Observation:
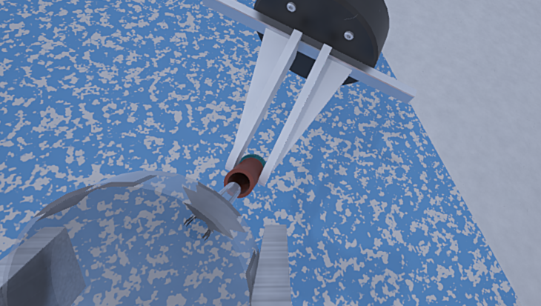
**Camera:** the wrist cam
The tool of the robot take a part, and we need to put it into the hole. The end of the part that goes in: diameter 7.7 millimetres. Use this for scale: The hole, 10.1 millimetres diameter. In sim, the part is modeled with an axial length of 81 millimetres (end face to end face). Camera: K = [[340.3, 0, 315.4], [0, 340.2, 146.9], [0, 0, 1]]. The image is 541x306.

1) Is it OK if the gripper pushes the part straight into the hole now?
Yes. It's lined up and straight, so slide it straight in.
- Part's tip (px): (233, 189)
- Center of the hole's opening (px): (238, 183)
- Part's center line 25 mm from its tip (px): (216, 207)
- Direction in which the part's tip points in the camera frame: [-0.02, -0.12, 0.99]
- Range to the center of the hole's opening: 15.5 cm
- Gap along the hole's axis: 11.4 mm
